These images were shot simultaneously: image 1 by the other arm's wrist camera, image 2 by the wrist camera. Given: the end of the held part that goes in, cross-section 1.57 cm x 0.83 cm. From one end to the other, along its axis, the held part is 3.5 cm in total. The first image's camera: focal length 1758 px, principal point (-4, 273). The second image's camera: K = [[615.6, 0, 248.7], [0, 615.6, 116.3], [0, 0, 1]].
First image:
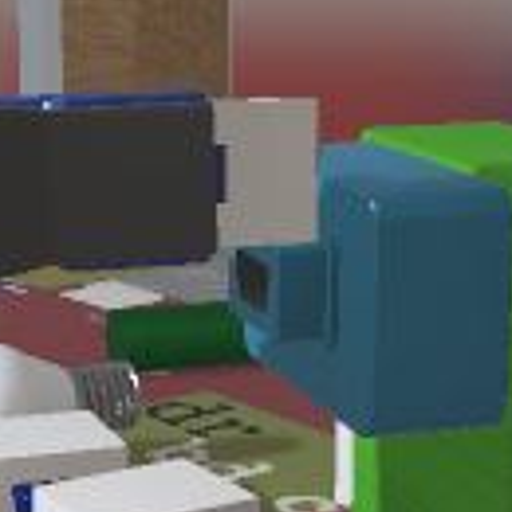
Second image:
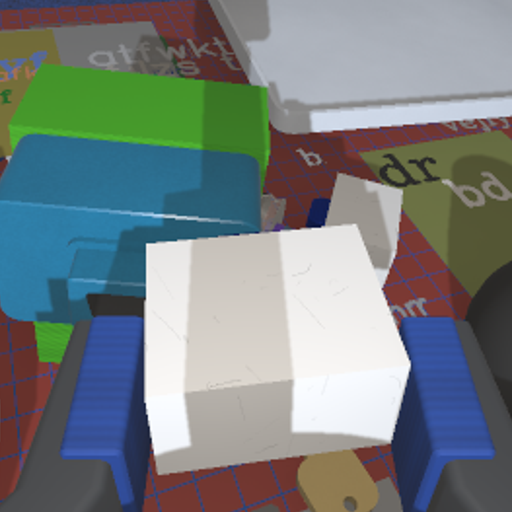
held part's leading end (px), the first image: (300, 164)
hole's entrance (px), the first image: (252, 281)
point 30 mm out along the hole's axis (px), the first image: (77, 293)
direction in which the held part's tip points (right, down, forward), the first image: [0.94, -0.05, 0.32]
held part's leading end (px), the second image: (247, 244)
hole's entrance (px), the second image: (125, 308)
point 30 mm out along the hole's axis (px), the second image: (96, 457)
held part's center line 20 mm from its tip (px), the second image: (263, 335)
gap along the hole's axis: 1 mm
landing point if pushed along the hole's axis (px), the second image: (247, 240)
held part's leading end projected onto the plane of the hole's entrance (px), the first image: (306, 164)
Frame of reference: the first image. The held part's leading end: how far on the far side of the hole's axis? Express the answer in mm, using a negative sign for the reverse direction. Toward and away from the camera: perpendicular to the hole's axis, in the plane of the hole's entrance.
-27
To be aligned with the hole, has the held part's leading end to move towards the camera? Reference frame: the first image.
no
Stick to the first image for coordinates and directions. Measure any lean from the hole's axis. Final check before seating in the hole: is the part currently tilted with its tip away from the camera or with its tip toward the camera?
It is tilted with its tip 8° away from the camera.
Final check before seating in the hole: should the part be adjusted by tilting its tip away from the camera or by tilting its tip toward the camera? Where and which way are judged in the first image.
It should be adjusted by tilting its tip 8° toward the camera.
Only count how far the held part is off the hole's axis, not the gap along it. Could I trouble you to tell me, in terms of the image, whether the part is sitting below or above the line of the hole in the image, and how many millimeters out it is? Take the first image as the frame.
Above, 18 mm
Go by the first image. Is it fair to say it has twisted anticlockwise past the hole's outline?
Yes
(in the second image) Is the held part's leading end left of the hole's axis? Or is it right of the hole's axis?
right
